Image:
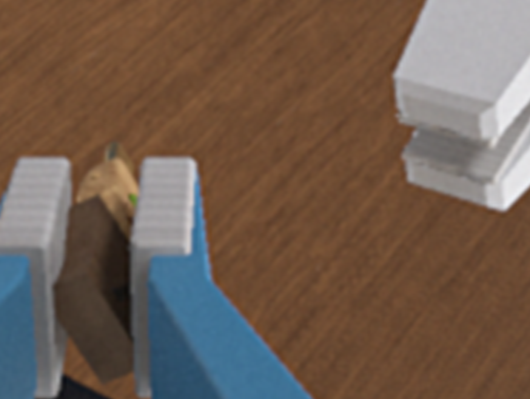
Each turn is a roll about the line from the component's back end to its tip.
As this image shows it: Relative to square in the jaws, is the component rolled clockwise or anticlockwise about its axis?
Anticlockwise
